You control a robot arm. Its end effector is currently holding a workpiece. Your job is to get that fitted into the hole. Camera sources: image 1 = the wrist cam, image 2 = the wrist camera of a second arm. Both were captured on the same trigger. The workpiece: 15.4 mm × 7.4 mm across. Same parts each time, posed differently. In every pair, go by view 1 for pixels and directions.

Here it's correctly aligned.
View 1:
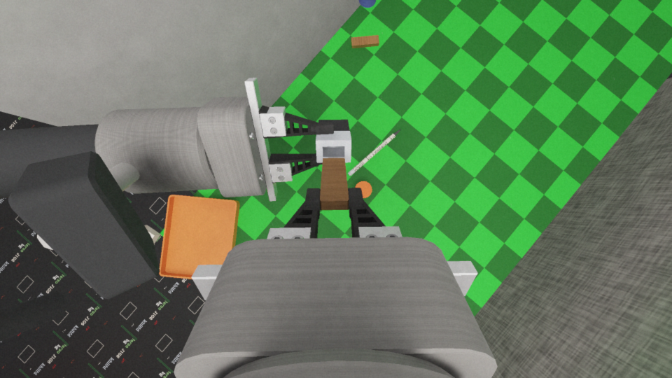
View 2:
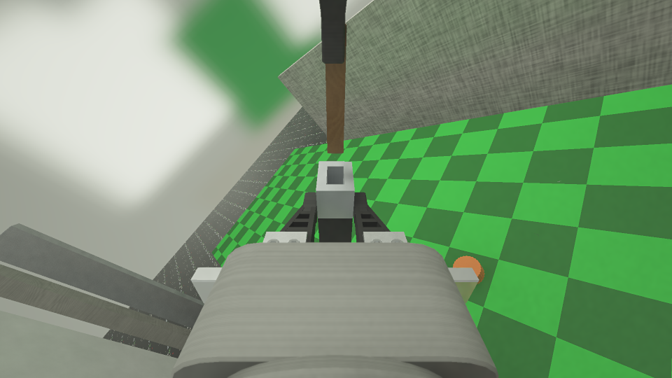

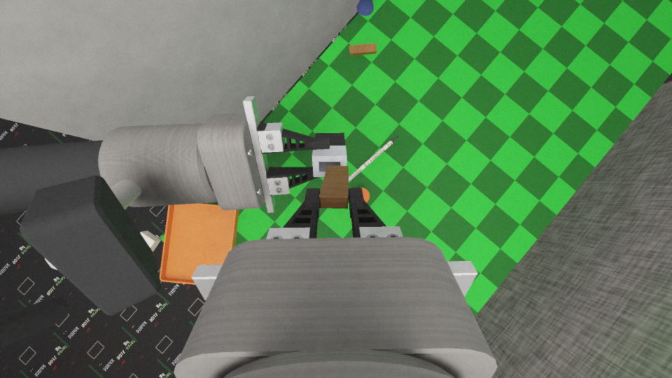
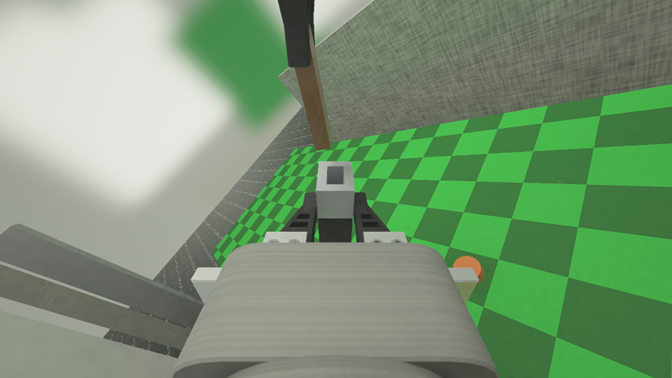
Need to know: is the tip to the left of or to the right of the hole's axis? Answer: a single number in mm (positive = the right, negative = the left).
6.2

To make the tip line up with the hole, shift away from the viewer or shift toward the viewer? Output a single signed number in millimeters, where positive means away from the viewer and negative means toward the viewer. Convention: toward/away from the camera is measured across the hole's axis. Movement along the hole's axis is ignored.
5.9

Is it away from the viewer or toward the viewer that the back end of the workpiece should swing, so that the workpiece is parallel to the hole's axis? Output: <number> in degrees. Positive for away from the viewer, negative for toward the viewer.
9

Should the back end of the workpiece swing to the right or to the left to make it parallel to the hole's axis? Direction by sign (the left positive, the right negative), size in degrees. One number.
-4
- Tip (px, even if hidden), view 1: (337, 170)

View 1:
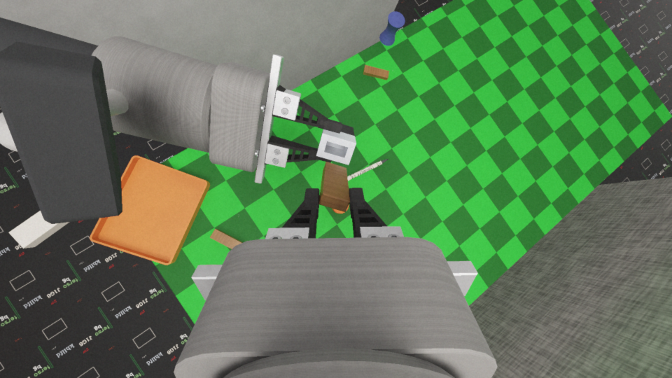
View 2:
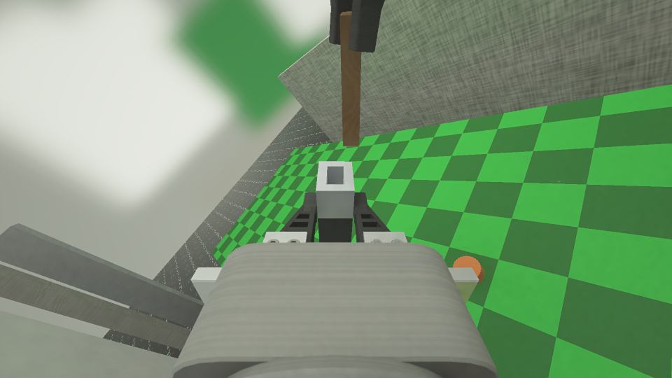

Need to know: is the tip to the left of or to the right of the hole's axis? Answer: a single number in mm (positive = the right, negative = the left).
-0.4

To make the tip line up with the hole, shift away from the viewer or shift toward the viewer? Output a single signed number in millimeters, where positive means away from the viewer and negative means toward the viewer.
-7.6

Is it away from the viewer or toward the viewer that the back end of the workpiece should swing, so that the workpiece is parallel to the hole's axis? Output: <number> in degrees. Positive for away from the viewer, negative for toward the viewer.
2

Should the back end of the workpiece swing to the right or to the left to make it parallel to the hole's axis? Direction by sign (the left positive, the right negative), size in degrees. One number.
1
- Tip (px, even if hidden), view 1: (334, 168)
